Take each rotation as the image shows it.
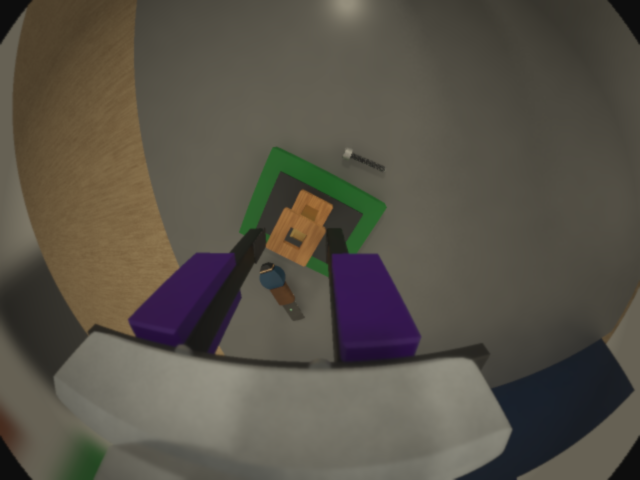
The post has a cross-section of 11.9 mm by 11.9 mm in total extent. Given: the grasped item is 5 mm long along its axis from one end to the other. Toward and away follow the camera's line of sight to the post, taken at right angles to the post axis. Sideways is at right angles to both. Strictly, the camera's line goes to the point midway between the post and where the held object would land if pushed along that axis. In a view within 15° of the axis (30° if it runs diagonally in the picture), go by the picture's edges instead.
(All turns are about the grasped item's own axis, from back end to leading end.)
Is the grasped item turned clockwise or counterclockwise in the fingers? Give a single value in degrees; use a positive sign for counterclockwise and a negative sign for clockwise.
-29
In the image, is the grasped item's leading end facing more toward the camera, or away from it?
Away
